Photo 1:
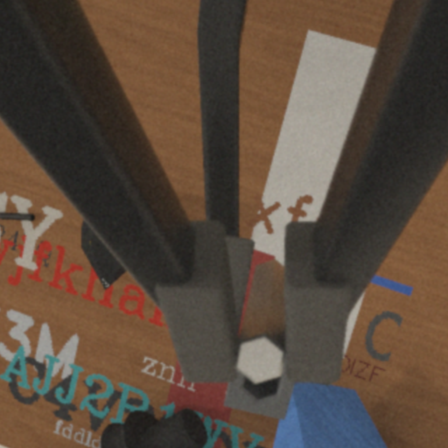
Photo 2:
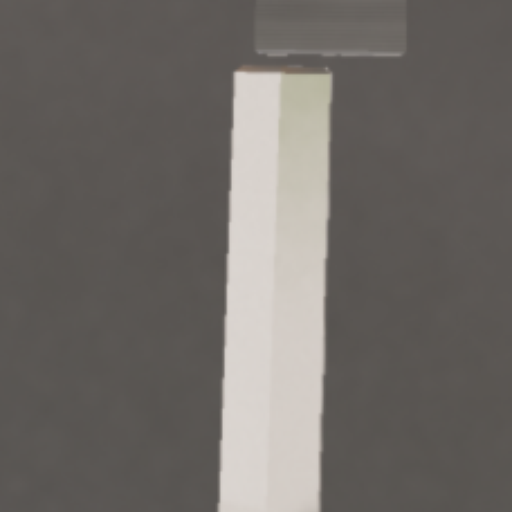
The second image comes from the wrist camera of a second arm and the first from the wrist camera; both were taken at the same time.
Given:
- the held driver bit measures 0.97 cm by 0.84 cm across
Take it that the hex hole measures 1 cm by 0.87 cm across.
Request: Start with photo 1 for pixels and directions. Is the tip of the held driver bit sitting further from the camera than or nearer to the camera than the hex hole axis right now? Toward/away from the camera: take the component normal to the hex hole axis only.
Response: nearer

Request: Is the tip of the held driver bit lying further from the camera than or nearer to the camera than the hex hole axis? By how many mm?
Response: 27.3 mm nearer
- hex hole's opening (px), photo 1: [262, 382]
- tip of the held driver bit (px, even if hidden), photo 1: [271, 278]
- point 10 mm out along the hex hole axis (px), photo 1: [260, 399]
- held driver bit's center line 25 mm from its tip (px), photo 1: [266, 310]
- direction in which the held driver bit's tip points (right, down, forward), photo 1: [0.01, -0.35, 0.94]
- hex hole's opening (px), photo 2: [330, 54]
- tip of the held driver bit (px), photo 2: [285, 66]
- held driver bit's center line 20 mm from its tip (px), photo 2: [277, 293]
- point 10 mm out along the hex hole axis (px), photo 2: [328, 145]
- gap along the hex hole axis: 1.3 mm
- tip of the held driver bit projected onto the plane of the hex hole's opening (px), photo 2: [285, 52]
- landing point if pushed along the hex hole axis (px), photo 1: [271, 276]
